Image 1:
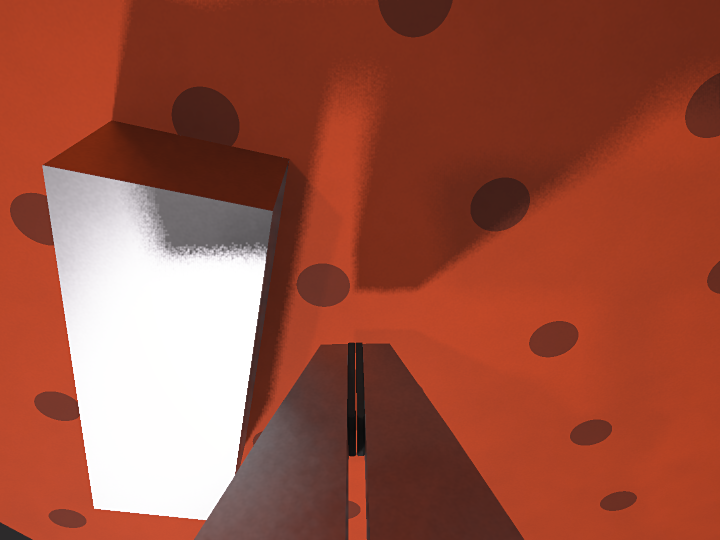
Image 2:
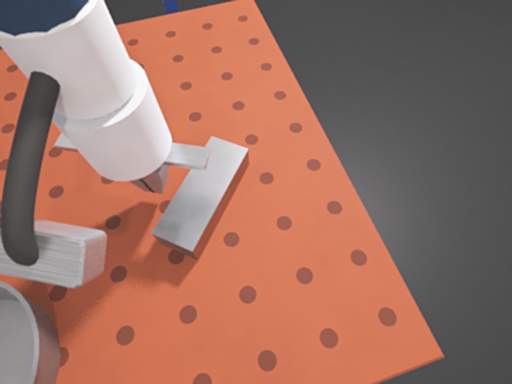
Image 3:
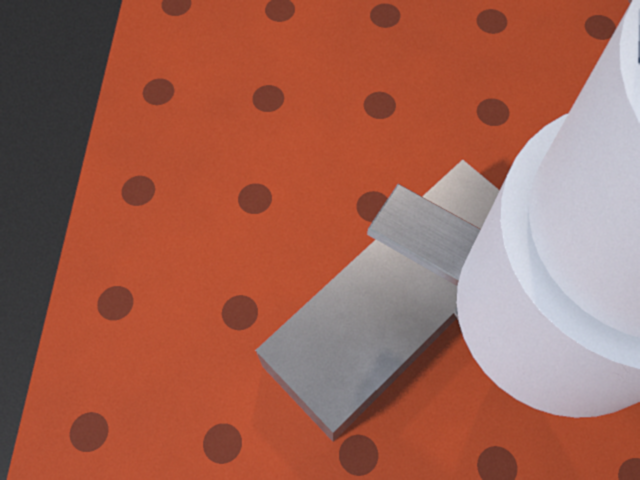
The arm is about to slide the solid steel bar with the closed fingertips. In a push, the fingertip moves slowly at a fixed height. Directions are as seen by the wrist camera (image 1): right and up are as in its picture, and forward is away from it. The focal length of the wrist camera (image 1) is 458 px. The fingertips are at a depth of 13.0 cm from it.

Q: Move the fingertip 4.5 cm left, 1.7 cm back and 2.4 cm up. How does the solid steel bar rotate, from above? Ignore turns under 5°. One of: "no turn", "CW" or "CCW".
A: CCW

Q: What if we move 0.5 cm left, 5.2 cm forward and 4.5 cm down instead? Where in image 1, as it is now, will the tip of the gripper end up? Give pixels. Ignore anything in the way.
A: (343, 448)

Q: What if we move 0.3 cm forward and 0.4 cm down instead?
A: (355, 374)
